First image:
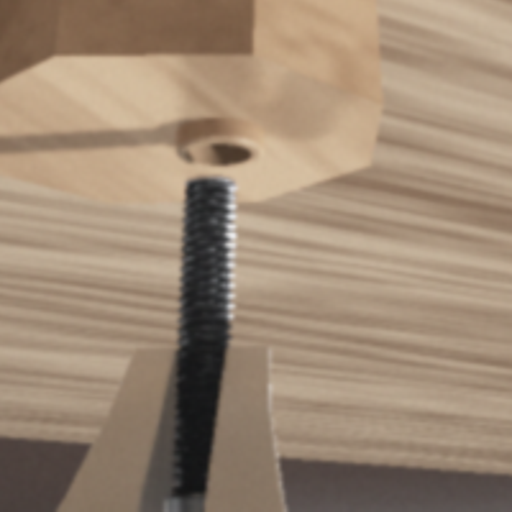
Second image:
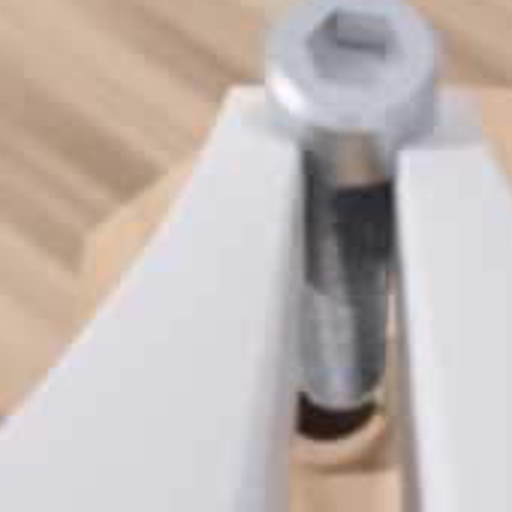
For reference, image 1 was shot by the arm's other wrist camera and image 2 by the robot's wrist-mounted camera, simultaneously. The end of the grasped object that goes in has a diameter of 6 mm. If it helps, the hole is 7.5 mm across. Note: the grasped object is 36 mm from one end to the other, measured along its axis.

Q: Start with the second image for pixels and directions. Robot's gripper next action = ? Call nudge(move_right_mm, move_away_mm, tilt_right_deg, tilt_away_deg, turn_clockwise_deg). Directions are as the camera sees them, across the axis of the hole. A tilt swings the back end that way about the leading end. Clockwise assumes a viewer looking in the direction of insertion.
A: nudge(-0.9, -0.1, -1, -2, 0)
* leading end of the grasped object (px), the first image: (210, 181)
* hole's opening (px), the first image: (219, 155)
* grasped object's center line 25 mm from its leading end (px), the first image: (200, 440)
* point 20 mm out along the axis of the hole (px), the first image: (215, 350)
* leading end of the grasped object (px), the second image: (340, 367)
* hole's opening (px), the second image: (326, 387)
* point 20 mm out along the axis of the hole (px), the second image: (324, 244)
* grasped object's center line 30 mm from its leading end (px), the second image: (351, 110)
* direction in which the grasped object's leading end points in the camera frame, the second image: [-0.01, 0.69, 0.73]
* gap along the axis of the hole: 2.9 mm
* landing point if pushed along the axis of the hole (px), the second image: (339, 386)
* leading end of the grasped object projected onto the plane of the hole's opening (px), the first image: (211, 155)
